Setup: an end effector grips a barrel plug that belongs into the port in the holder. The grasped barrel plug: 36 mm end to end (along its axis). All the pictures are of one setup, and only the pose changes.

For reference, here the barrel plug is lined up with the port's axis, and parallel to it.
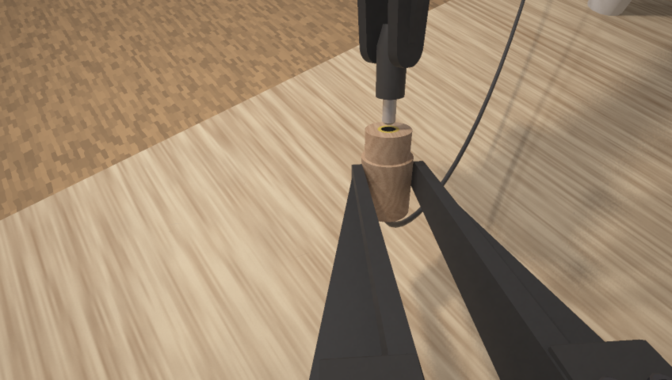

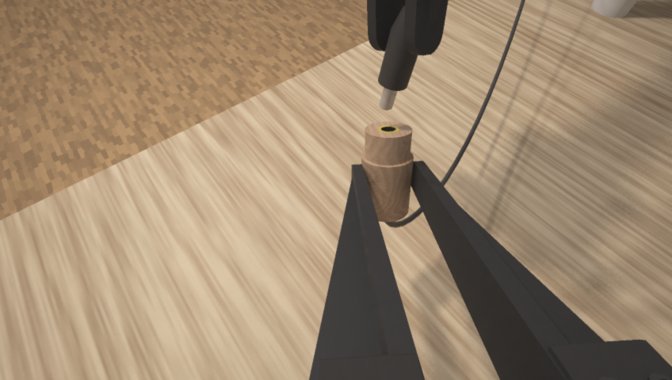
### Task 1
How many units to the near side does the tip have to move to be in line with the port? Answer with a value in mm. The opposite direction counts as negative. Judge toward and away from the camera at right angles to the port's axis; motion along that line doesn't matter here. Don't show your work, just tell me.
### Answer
-0.4
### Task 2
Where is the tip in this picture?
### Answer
(385, 107)
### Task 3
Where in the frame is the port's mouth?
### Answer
(388, 129)
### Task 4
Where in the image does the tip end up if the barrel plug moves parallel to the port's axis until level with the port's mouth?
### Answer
(384, 129)
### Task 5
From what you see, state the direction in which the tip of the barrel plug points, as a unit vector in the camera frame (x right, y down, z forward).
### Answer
[-0.13, 0.66, 0.74]

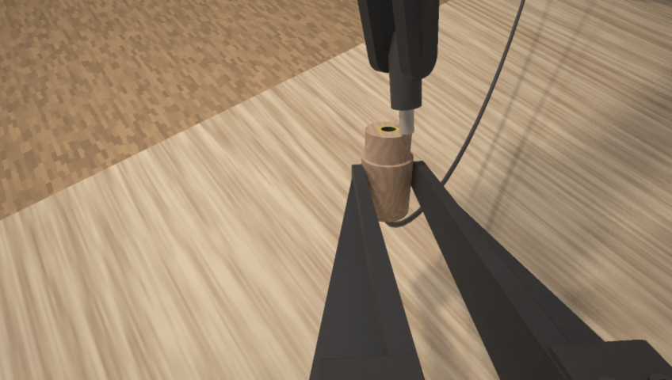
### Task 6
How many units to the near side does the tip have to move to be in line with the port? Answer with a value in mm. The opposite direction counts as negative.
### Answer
-7.4
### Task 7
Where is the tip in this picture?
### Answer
(407, 133)
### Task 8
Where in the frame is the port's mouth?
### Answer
(388, 129)
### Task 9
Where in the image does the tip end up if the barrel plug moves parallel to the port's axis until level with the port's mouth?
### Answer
(406, 136)
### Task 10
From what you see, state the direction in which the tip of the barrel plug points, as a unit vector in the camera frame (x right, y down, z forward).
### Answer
[0.14, 0.86, 0.49]

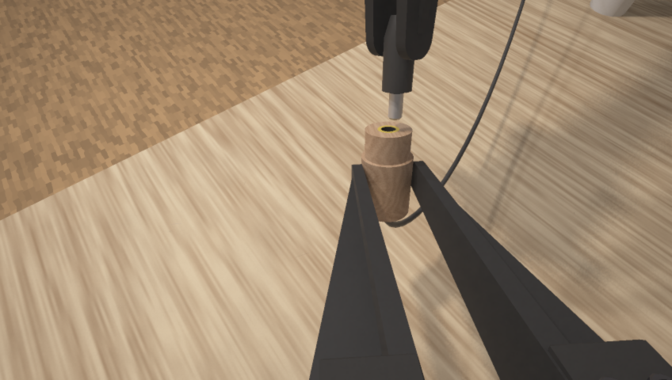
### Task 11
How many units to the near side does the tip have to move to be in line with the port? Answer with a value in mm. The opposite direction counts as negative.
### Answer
-2.7
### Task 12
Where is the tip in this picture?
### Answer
(394, 118)
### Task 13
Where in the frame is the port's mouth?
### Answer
(388, 129)
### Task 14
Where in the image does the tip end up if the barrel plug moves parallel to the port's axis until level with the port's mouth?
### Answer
(394, 131)
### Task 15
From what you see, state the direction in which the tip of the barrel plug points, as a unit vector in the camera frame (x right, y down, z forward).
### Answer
[0.03, 0.88, 0.47]
